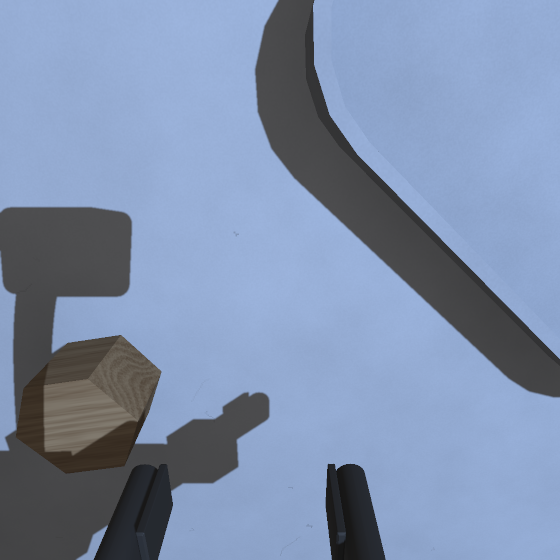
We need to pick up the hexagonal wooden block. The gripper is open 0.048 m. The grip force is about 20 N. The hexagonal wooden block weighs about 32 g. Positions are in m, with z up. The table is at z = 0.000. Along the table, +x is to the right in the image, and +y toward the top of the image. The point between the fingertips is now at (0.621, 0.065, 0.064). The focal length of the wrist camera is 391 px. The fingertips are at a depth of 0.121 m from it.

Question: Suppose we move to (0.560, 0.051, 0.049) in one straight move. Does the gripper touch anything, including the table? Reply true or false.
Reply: false

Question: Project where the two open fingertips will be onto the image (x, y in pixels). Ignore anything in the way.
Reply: (16, 474) and (150, 474)

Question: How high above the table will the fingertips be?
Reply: 0.049 m
